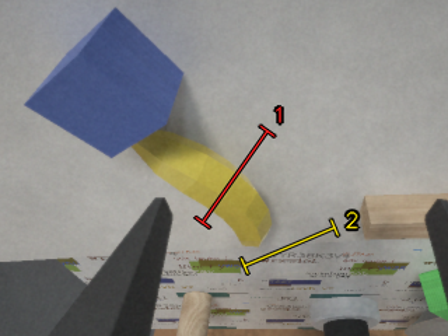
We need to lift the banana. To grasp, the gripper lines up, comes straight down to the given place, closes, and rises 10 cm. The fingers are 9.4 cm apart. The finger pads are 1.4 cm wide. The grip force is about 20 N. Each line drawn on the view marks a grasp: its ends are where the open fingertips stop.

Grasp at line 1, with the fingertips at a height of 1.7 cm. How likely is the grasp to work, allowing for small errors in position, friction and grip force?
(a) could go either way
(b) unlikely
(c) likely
b
